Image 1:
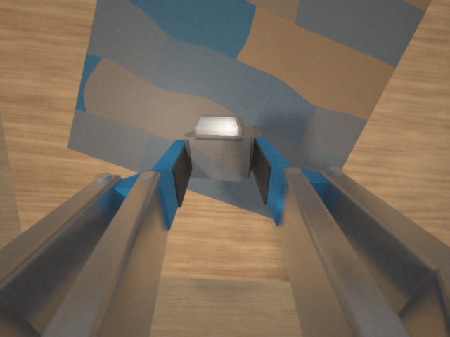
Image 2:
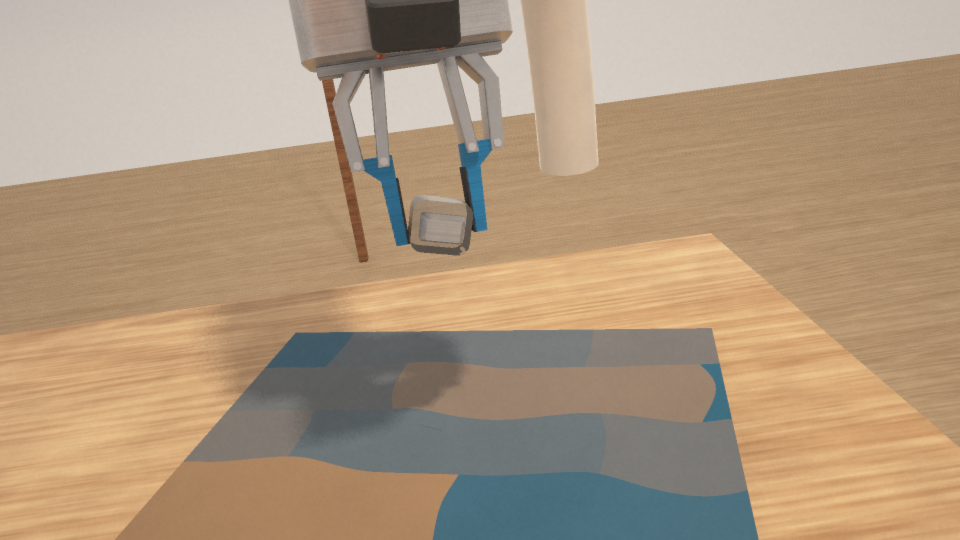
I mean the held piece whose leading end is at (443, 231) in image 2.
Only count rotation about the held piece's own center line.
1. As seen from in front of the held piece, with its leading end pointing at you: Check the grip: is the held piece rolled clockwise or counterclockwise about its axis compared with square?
clockwise
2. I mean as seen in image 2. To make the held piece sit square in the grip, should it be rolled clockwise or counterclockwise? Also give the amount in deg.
counterclockwise, 16°
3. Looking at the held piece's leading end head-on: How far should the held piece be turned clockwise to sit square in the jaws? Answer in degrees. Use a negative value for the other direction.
-16
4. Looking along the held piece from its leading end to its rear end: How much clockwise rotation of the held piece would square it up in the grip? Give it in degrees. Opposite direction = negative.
-16
